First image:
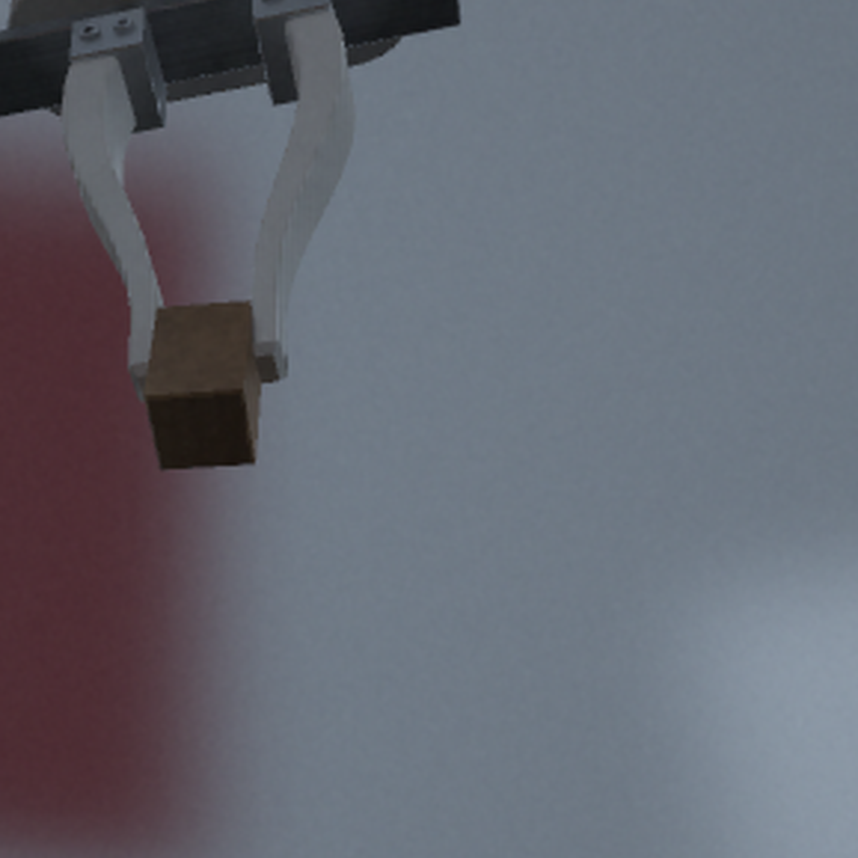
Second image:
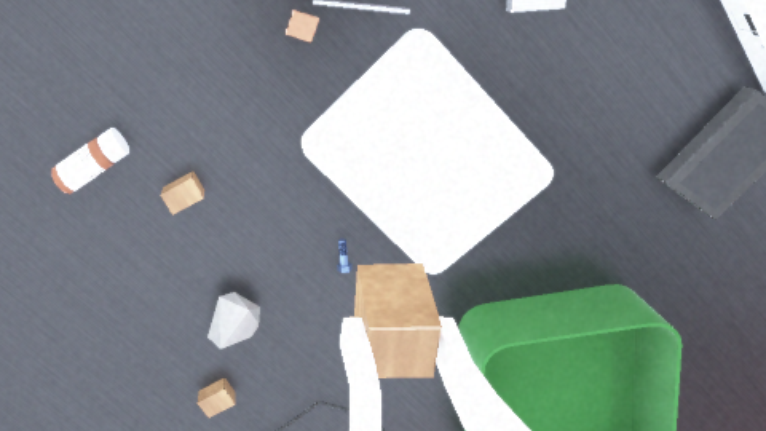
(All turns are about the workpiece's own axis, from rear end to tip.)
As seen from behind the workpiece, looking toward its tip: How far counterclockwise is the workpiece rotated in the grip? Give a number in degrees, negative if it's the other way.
4.2
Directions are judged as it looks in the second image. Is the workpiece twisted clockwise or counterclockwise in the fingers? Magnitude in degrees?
counterclockwise, 4.2°
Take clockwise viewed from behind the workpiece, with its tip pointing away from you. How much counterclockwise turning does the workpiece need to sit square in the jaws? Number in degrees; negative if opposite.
-4.2
